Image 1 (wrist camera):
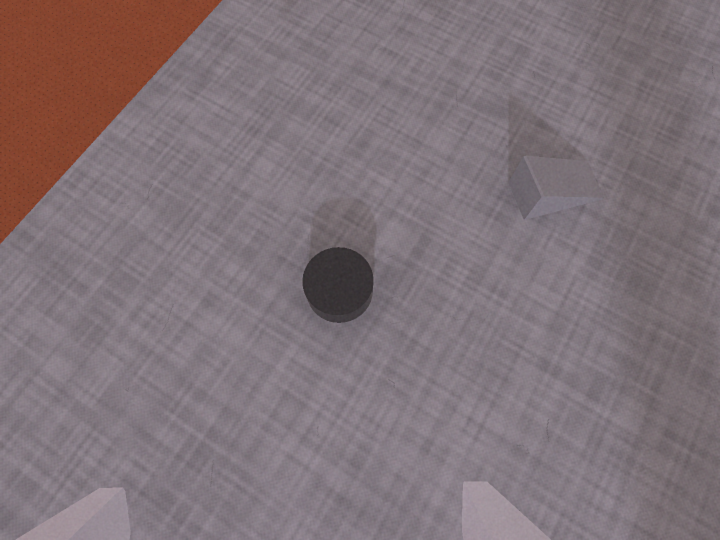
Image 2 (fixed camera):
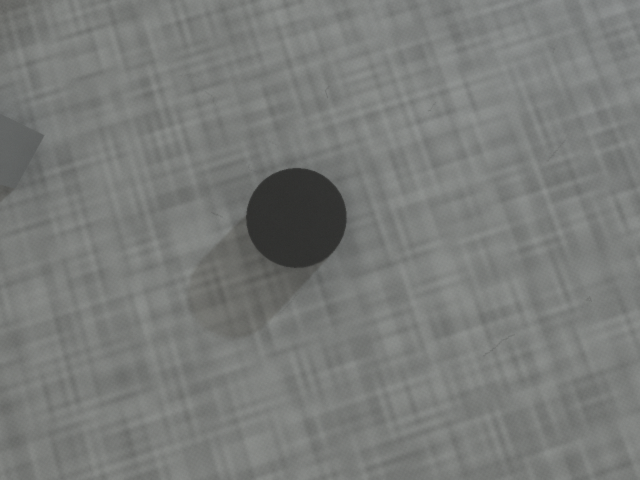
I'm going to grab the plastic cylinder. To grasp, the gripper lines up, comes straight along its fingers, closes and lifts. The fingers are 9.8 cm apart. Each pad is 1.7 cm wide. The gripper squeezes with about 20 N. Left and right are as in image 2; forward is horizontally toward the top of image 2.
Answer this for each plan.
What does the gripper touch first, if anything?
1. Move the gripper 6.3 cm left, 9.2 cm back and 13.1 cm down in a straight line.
Nothing
